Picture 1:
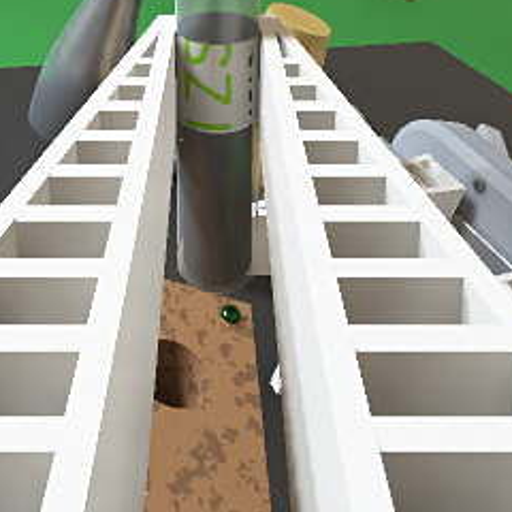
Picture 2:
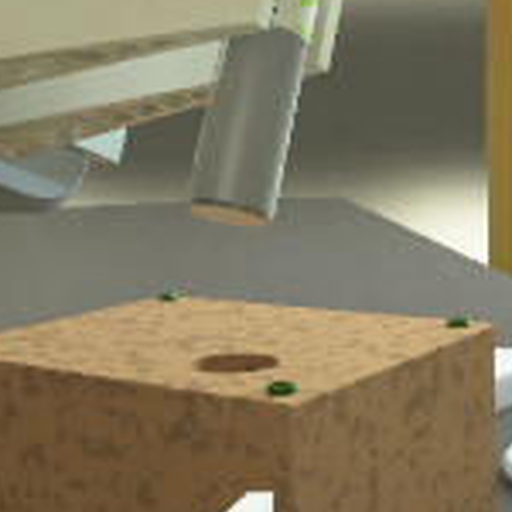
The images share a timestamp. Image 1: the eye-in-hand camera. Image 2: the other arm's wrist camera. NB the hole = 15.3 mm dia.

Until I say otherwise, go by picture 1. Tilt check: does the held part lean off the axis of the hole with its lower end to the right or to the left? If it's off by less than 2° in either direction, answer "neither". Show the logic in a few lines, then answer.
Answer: Lower end at (217,268)
50 mm back along its center line: (217,14)
If it were straight, that would be at (318,31)
The difference has a component of 98.4 px to the left
At about 5.84 px/mm, that's 98.4 / 5.84 = 16.8 mm
Its top leans asin(16.8 / 50) = 20° that way, so its lower end points to the right
Answer: Right

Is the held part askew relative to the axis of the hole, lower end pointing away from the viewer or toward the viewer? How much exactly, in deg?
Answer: Away, 6°

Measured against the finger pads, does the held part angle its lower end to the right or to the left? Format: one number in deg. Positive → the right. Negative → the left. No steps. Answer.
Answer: 0

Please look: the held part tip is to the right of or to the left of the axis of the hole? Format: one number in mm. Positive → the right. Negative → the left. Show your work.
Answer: Lower end at (217,268), hole at (171,372)
Gap along the axis ≈ 24.6 mm
Pushed straight in, it lands at (172,373)
Its miss has a component of 1.1 px to the right
Scale that way ≈ 5.35 px/mm
Offset = 1.1 / 5.35 = 0.2 mm
Answer: +0.2
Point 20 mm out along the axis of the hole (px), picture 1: (208,287)
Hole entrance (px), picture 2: (234,363)
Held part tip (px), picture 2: (228,216)
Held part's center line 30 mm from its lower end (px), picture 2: (264,47)
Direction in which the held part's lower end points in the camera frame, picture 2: [-0.17, 0.98, -0.14]
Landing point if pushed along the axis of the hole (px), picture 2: (233,363)
